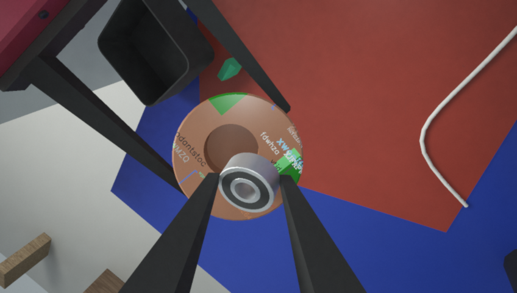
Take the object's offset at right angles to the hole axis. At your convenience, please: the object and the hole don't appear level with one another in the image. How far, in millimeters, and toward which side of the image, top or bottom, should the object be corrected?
Toward the top, 12.1 mm
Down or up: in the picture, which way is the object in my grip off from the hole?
down
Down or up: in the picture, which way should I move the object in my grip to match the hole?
up
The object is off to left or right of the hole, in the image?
Right
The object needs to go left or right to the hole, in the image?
Left
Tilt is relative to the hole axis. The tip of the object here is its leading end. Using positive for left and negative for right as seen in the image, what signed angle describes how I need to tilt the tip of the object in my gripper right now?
20°
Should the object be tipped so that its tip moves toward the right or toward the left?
Its tip should move toward the left.
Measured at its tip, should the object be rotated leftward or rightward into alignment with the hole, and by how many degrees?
Leftward, 20°
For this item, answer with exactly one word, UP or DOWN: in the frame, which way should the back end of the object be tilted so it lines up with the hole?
UP
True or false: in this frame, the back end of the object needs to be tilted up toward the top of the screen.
True
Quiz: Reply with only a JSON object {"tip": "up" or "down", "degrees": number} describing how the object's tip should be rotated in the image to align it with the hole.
{"tip": "down", "degrees": 25}
